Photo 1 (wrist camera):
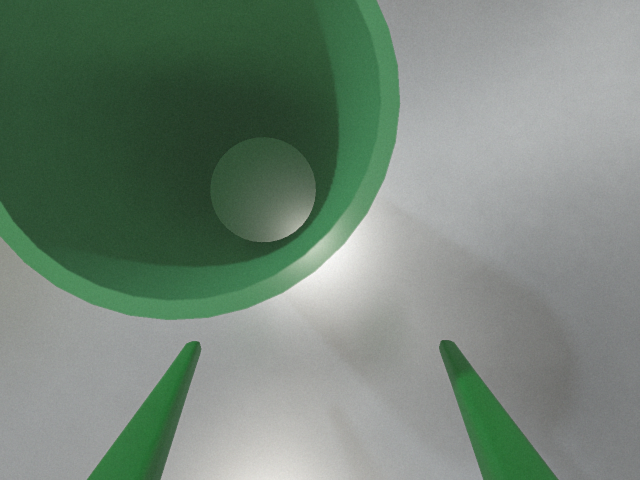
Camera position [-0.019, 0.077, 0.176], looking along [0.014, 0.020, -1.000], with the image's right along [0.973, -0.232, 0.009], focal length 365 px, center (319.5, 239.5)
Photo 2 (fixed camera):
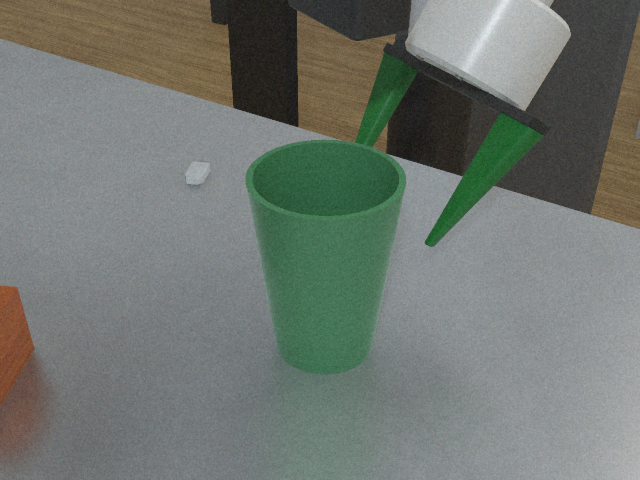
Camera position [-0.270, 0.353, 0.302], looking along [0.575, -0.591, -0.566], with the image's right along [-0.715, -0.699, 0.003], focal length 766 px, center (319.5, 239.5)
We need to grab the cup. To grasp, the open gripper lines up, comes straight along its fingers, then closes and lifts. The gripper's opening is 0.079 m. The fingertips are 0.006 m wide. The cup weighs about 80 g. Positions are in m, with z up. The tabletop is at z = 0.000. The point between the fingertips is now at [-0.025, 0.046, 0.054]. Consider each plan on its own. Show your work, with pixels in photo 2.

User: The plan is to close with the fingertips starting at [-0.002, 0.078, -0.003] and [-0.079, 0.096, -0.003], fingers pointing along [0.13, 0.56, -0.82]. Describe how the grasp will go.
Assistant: Open fingertips: [319, 293] and [394, 367]
Their height above the table: -0.003 m
Way in: a finger hits the table at [402, 363].
Answer: A finger hits the table on the way in.

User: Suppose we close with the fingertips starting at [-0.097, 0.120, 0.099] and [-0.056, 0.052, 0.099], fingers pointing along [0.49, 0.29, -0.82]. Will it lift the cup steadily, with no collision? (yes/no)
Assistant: Open fingertips: [402, 250] and [424, 169]
Their height above the table: 0.099 m
Way in: clear.
Between the pads: nothing. They close 0.004 m to the side of it.
Answer: no
